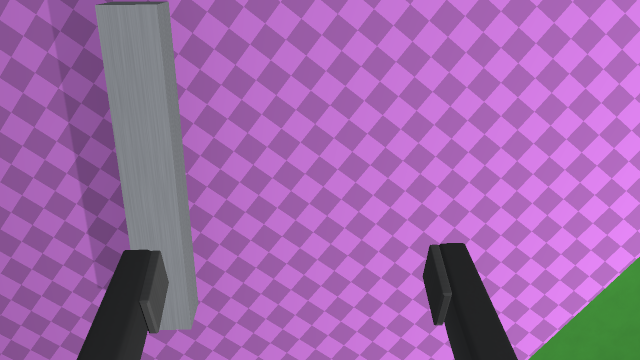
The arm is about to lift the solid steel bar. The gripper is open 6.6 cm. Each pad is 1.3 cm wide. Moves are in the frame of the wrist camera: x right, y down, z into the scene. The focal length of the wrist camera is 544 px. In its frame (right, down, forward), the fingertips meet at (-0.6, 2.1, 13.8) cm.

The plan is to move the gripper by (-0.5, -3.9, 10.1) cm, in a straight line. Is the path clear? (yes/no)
yes

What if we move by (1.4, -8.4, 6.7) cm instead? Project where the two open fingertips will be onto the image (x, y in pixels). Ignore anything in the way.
(252, 12) and (427, 11)

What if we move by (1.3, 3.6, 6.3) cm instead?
(248, 336) and (426, 331)

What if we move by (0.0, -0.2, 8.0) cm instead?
(222, 229) and (387, 226)

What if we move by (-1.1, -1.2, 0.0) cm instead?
(121, 217) and (382, 212)
